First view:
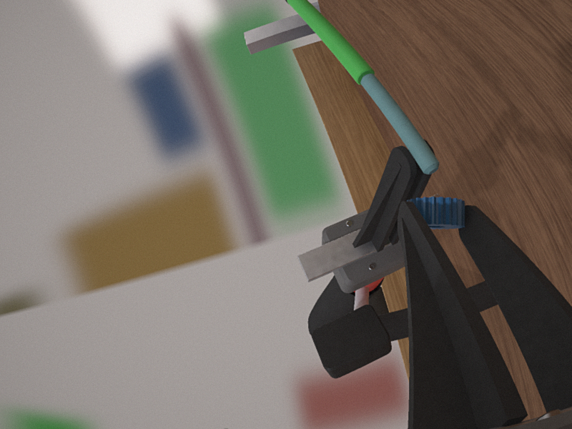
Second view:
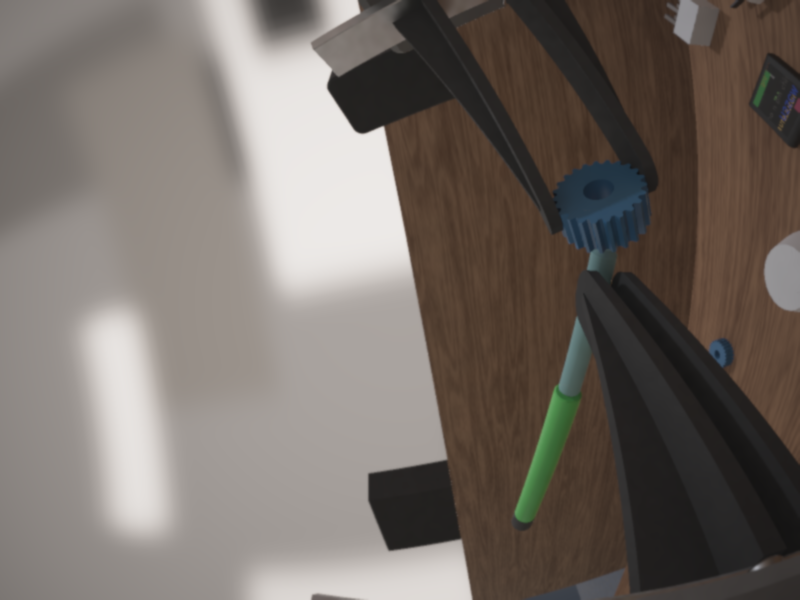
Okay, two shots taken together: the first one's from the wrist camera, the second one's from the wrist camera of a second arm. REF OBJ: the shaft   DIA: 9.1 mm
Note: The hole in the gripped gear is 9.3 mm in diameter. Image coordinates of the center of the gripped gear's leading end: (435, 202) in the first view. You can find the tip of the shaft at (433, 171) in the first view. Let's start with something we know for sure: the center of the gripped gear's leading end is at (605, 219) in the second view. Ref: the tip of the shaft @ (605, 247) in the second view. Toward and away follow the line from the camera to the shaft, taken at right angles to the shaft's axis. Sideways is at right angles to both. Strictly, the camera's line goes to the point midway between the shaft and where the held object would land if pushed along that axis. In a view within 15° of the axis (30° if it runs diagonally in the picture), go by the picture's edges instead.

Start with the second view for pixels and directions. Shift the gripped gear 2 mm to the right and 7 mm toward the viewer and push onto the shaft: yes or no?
No. That move goes the wrong way. Swing the gripped gear's back end 18.0° to the right and 25.3° away from the viewer, pivoting on its leading end. Move the gripped gear 2 mm to the right and 7 mm away from the viewer. Then guide it straight on.
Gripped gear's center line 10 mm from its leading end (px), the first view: (435, 223)
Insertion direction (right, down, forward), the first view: [-0.39, -0.85, 0.35]
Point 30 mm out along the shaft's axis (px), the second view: (620, 158)
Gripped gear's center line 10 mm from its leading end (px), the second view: (599, 193)
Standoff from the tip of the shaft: 12 mm
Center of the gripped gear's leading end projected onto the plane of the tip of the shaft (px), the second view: (598, 255)
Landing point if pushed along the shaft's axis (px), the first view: (422, 180)
